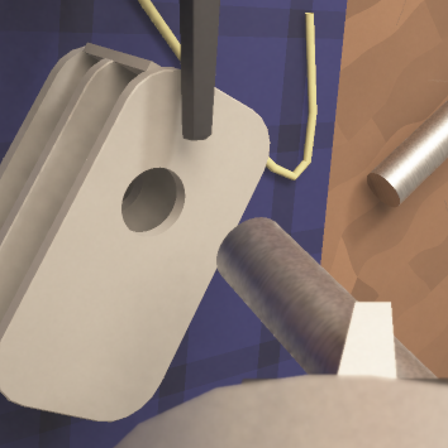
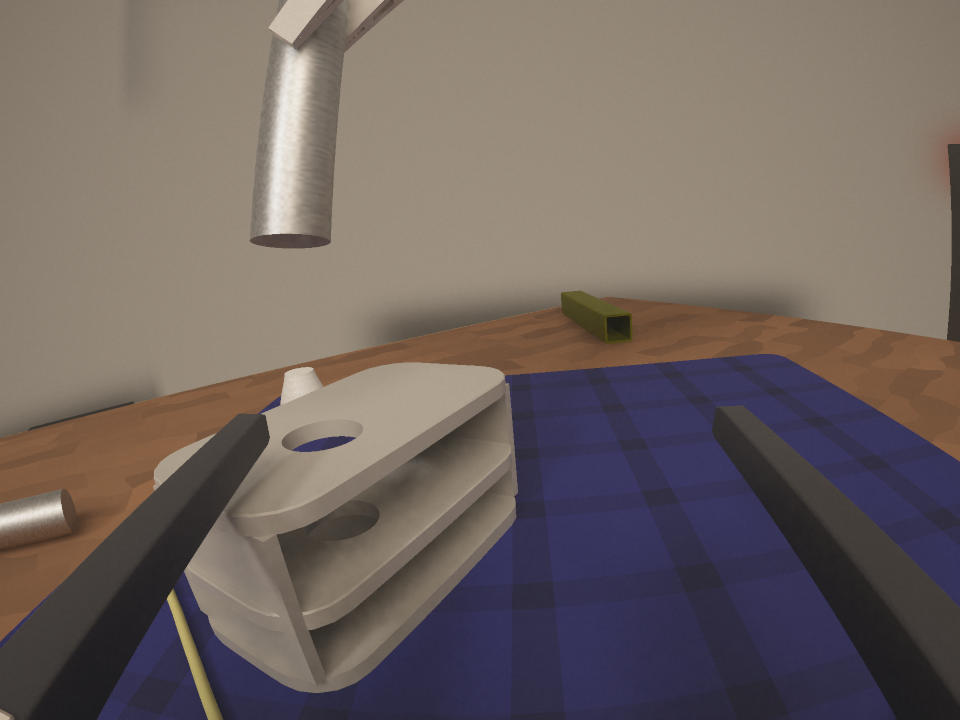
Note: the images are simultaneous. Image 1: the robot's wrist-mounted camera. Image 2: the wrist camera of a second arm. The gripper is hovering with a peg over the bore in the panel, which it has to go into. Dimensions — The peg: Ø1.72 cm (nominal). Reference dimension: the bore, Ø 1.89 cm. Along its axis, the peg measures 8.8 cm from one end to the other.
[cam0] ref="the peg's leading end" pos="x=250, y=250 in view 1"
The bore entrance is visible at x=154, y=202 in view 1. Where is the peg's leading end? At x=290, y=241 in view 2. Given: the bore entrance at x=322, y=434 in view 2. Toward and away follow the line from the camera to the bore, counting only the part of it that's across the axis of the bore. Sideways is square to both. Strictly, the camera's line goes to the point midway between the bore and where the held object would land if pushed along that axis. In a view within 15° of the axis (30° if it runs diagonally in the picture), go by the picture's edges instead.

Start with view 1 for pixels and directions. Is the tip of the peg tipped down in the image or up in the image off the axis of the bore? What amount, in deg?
Up, 13 deg
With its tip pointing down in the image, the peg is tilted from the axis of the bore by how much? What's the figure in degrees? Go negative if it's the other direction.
-13
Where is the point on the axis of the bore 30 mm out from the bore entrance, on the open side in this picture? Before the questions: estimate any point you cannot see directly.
x=218, y=234
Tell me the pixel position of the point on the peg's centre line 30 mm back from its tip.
x=320, y=323
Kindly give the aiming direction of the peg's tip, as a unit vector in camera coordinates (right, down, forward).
[-0.59, -0.40, 0.71]
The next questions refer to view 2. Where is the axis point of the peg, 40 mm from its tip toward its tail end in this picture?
x=304, y=70
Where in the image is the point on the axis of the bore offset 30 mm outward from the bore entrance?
x=298, y=301
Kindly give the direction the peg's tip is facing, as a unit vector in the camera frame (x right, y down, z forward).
[-0.01, 1.00, 0.04]
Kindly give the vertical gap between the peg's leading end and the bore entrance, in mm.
42.8 mm
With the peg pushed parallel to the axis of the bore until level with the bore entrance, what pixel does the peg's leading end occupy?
x=322, y=434
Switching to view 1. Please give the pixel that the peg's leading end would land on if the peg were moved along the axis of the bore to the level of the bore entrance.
x=154, y=201
